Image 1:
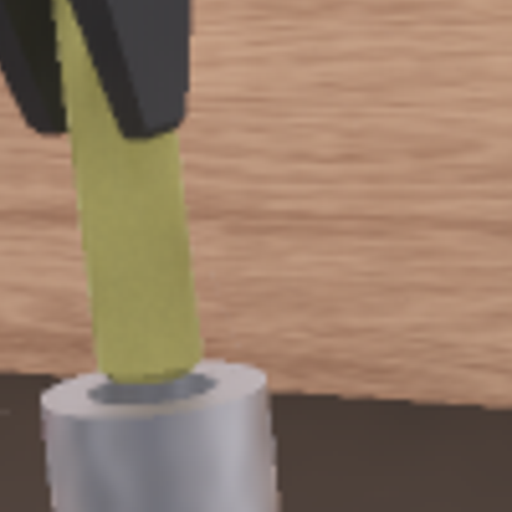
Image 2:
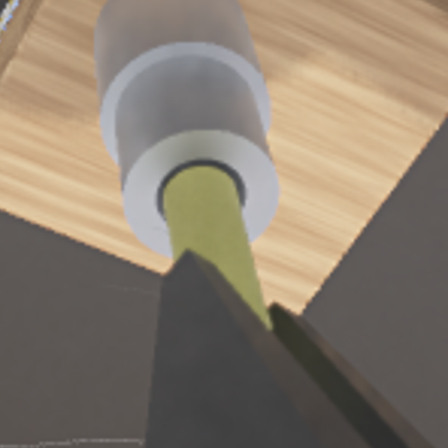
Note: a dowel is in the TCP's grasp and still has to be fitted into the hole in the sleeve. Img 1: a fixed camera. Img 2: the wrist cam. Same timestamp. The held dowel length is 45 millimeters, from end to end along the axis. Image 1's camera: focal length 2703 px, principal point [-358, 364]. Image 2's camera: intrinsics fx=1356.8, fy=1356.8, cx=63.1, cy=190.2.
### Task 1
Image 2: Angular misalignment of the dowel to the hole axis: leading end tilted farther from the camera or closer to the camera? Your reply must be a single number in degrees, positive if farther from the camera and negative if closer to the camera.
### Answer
-0.8
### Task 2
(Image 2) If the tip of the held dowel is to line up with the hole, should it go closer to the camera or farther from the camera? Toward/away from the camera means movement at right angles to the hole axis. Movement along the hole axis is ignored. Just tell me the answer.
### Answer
Farther
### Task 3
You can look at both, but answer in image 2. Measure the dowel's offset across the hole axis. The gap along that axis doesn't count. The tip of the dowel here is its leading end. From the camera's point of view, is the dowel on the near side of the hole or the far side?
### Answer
The near side.
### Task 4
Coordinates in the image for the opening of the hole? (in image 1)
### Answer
[152, 388]
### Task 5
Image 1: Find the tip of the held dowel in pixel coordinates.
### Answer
[151, 375]
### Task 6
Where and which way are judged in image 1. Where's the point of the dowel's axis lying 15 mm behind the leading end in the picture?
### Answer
[132, 211]
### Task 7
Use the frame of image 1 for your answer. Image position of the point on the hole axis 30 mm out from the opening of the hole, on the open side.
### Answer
[117, 59]
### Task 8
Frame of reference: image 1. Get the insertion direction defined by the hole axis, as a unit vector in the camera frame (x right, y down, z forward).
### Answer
[0.14, 0.97, 0.20]
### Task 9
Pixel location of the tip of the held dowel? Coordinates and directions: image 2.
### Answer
[198, 192]
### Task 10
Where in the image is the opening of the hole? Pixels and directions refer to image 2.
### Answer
[201, 197]
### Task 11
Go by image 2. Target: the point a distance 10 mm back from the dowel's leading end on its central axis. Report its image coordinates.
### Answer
[208, 238]
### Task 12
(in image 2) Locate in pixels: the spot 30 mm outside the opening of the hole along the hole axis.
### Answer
[229, 346]
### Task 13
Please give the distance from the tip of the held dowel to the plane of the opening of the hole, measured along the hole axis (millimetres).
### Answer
2
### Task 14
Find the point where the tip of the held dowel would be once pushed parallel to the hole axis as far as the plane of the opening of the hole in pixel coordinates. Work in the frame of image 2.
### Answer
[197, 185]
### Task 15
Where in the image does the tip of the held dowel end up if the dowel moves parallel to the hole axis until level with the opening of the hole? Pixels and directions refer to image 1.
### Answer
[153, 393]
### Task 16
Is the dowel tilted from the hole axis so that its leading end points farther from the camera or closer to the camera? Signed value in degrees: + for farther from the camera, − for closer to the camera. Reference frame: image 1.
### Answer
-0.8
